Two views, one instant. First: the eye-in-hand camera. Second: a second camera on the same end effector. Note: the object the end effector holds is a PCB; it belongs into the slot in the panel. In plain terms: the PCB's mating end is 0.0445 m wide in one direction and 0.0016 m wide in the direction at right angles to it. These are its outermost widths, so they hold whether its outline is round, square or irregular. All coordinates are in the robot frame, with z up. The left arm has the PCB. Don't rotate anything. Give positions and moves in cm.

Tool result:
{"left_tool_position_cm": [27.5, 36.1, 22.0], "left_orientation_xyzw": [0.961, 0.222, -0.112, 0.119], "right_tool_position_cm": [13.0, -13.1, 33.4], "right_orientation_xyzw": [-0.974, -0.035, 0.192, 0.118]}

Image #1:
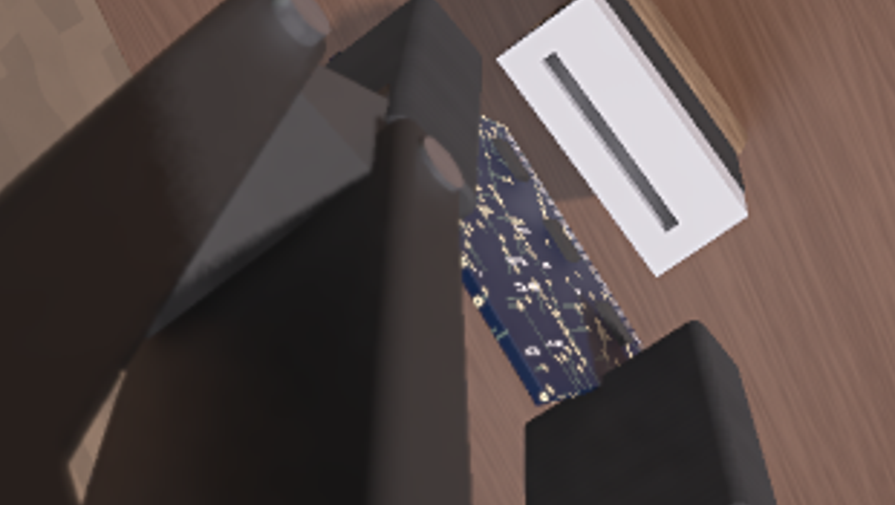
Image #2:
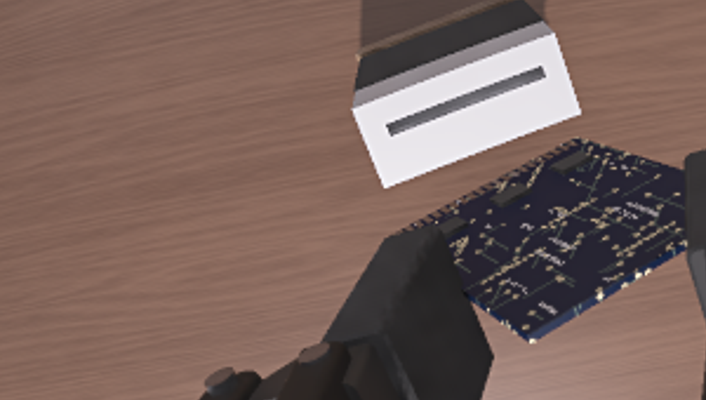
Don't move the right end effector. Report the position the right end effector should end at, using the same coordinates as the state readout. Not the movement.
[13.0, -13.1, 33.4]

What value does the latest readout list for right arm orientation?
[-0.974, -0.035, 0.192, 0.118]
